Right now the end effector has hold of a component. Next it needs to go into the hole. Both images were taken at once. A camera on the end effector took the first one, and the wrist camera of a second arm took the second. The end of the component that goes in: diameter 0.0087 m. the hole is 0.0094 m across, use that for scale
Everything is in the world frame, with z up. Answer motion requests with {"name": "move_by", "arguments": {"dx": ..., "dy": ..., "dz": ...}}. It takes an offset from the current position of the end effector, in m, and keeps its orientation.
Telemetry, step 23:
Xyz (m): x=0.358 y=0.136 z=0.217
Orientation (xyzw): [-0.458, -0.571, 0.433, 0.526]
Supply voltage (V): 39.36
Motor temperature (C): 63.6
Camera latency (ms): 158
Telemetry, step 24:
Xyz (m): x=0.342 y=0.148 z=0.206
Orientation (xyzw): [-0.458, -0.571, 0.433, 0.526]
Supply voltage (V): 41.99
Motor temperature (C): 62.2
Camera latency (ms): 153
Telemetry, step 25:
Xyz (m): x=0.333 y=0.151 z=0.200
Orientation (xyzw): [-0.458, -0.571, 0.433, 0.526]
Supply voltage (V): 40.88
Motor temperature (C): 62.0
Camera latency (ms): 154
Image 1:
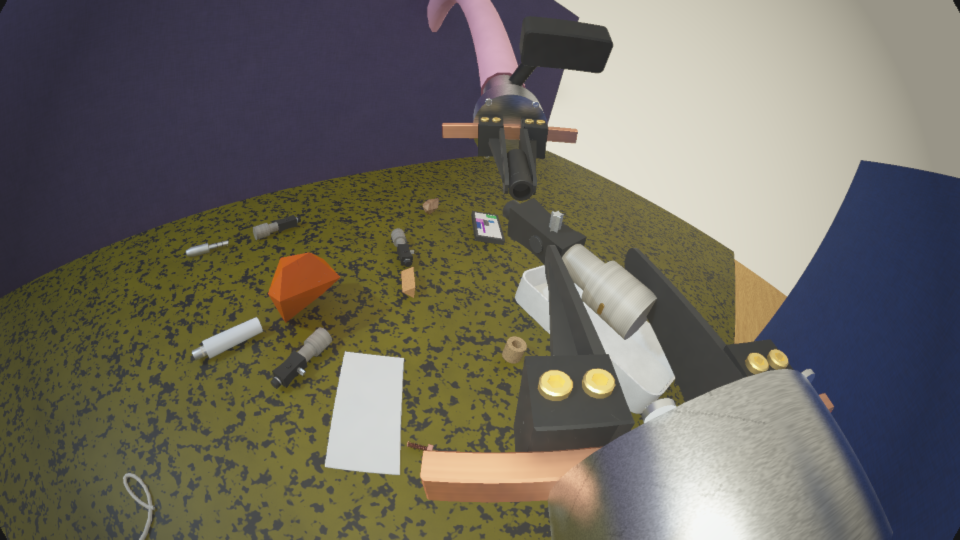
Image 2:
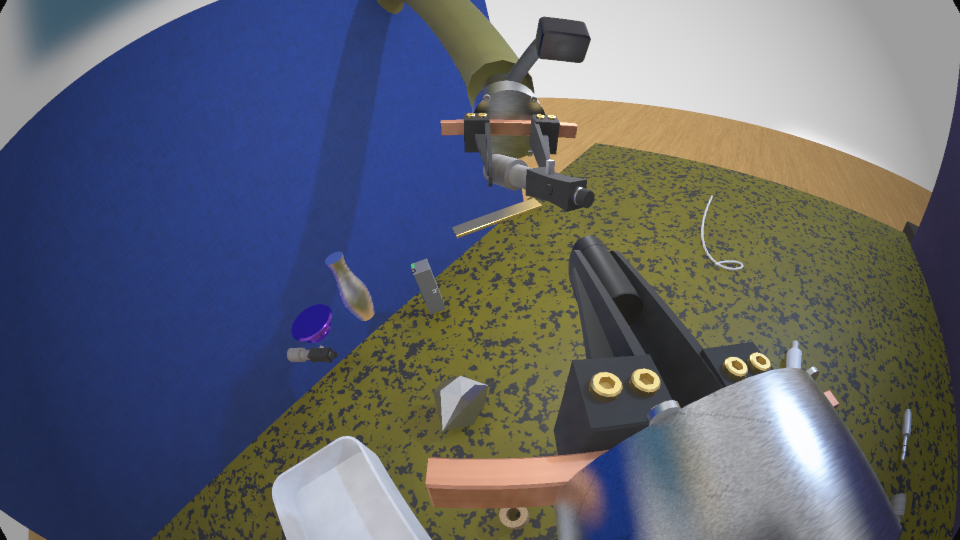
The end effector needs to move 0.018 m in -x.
{"name": "move_by", "arguments": {"dx": -0.018, "dy": 0.000, "dz": 0.000}}

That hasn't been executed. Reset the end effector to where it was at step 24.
{"name": "move_by", "arguments": {"dx": 0.009, "dy": -0.003, "dz": 0.006}}
